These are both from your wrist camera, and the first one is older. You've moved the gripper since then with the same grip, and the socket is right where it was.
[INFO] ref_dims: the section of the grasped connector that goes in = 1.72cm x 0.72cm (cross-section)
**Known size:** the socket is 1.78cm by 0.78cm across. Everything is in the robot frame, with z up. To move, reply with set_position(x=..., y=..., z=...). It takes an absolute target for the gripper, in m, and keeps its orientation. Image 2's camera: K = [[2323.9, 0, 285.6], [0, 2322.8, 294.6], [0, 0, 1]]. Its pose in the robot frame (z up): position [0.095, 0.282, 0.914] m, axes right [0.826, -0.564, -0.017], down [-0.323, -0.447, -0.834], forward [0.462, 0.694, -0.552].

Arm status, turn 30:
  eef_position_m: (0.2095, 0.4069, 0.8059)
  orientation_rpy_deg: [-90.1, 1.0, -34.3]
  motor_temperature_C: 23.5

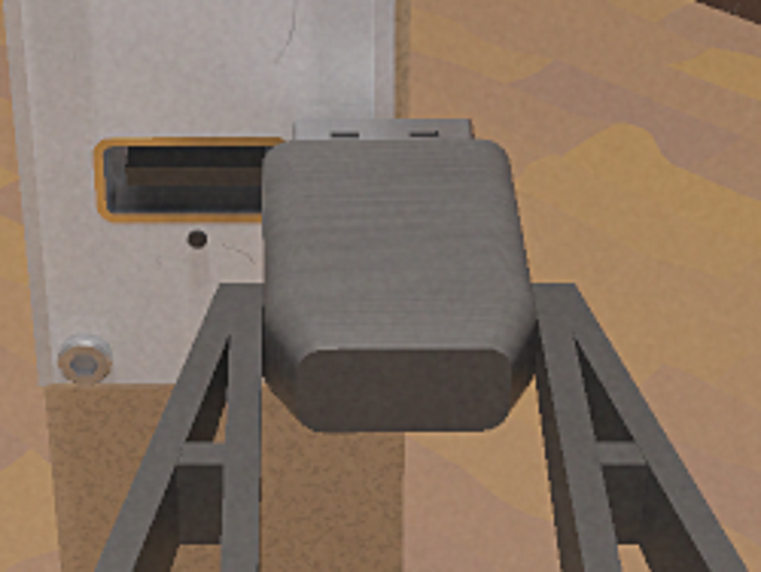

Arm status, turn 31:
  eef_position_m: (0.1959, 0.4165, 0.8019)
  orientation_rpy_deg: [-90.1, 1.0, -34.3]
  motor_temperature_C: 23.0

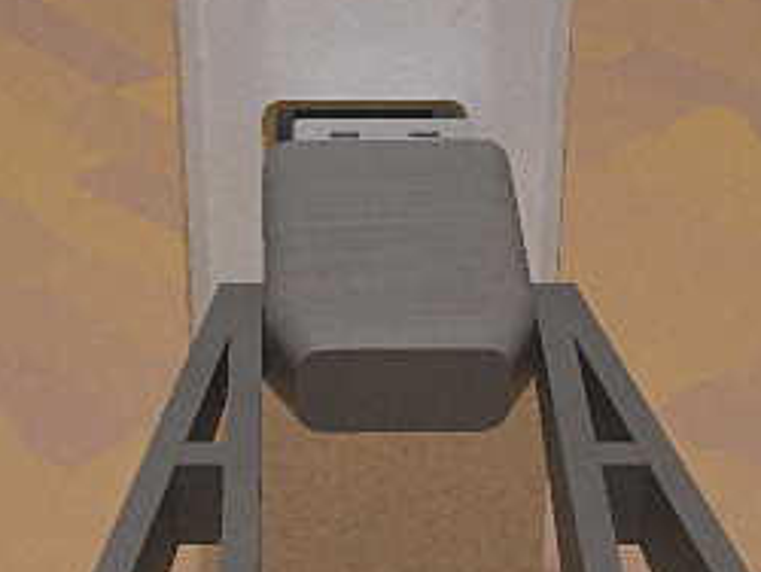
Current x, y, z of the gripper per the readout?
(0.1959, 0.4165, 0.8019)

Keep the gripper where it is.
set_position(x=0.1959, y=0.4165, z=0.8019)

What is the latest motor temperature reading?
23.0 C

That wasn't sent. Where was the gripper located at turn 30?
(0.2095, 0.4069, 0.8059)
